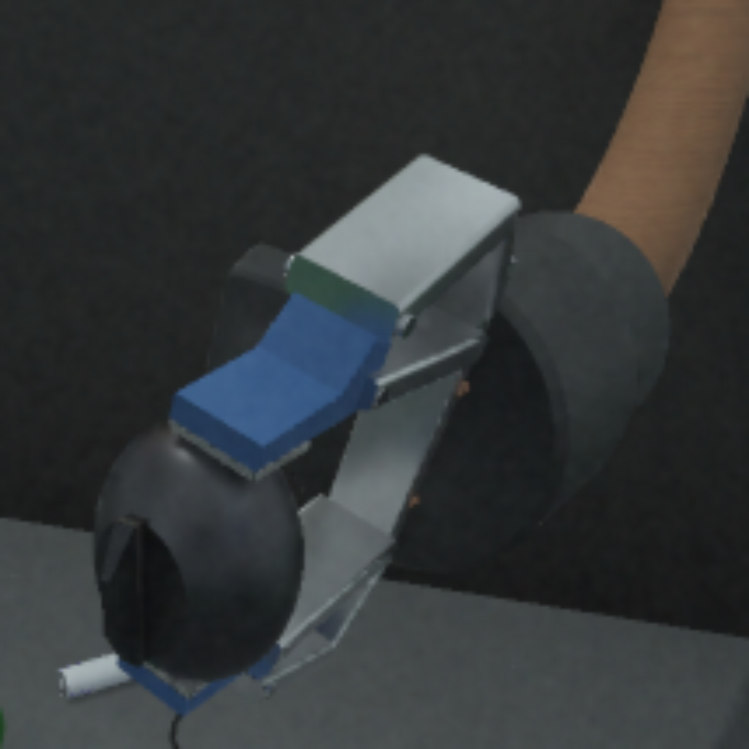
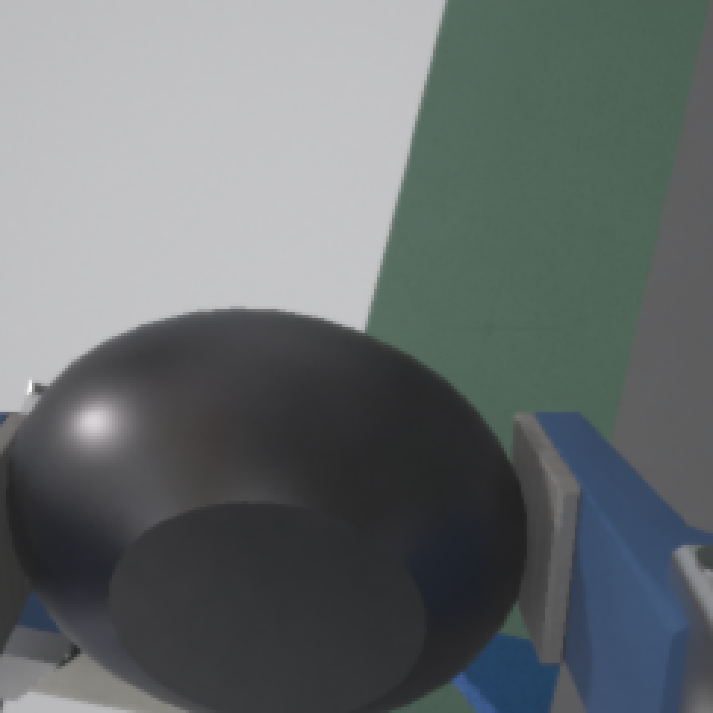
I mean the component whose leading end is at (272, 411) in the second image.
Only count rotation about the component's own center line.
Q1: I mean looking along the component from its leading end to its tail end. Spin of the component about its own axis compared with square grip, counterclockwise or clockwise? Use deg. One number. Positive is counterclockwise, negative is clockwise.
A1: 15

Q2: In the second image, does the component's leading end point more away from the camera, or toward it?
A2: Away

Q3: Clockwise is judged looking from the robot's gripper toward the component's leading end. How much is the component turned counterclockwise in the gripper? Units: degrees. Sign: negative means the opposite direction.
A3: -15

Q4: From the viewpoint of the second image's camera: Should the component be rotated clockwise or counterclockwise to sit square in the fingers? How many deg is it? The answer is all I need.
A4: Counterclockwise, 15°

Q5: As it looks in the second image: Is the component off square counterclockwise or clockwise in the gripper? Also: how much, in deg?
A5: Clockwise, 15°

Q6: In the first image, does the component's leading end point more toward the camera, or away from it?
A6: Toward
